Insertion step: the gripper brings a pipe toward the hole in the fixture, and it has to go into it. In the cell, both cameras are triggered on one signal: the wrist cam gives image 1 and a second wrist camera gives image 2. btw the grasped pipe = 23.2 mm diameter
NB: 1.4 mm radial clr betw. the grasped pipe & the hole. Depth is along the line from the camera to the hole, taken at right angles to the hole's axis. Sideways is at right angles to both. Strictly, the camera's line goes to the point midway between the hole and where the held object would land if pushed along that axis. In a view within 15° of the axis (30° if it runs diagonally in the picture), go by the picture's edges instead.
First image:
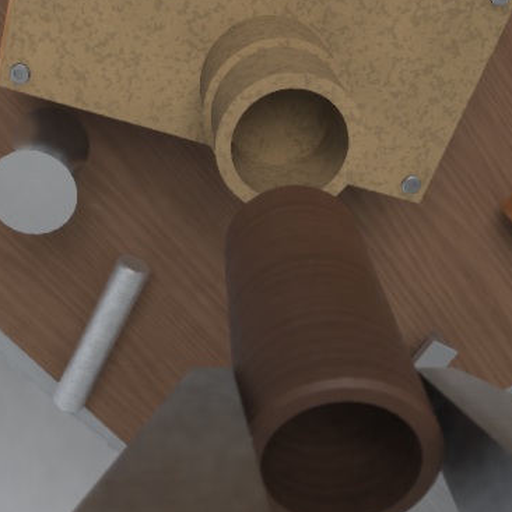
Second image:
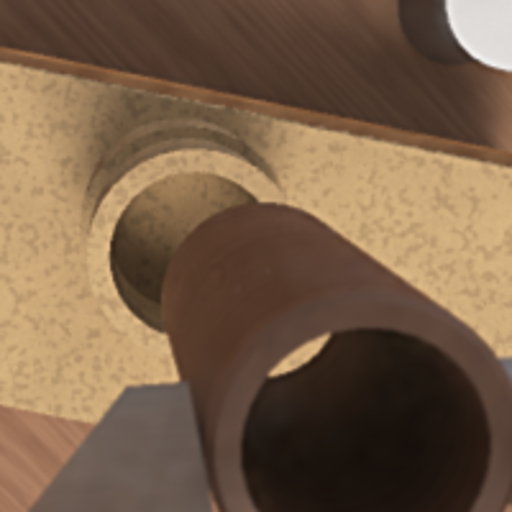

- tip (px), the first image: (291, 247)
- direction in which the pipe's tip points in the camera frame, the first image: [0.03, -0.49, 0.87]
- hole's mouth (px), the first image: (289, 146)
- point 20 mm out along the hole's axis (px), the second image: (202, 280)
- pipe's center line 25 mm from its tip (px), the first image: (309, 326)

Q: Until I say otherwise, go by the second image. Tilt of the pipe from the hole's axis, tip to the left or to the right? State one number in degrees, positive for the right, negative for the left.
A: -1

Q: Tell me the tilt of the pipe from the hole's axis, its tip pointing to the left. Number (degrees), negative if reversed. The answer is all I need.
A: +1
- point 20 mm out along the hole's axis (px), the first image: (302, 180)
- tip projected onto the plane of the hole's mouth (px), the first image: (265, 155)
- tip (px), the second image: (261, 300)
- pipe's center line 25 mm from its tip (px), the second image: (297, 353)
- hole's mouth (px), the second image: (194, 256)

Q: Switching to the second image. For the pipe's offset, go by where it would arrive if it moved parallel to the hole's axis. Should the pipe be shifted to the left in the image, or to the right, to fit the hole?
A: It should be shifted to the left.

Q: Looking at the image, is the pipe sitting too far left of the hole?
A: No
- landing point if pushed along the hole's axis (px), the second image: (227, 240)

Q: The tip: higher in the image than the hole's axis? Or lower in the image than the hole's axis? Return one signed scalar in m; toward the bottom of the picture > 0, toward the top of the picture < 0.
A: -0.0025

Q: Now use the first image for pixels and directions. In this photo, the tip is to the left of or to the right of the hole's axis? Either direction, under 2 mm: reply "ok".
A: left

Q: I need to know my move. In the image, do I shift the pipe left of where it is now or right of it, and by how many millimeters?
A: Right of it, 5.6 mm
